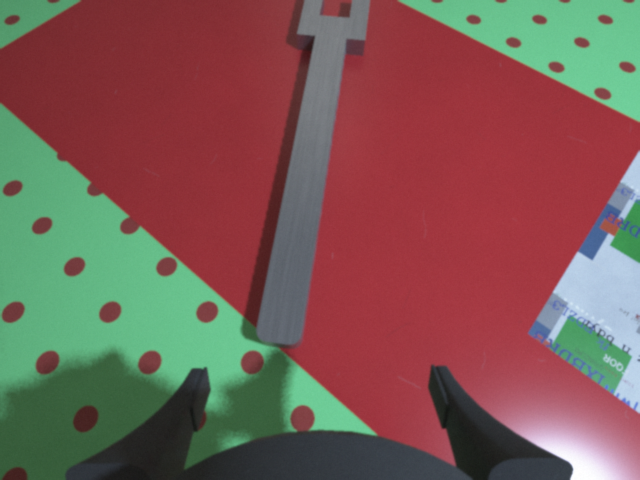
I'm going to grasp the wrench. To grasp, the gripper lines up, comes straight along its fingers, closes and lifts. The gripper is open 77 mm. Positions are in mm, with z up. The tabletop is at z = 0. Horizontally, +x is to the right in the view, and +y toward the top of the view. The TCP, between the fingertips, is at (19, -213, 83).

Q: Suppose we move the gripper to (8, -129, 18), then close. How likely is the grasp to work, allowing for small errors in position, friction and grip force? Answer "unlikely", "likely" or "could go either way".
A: unlikely
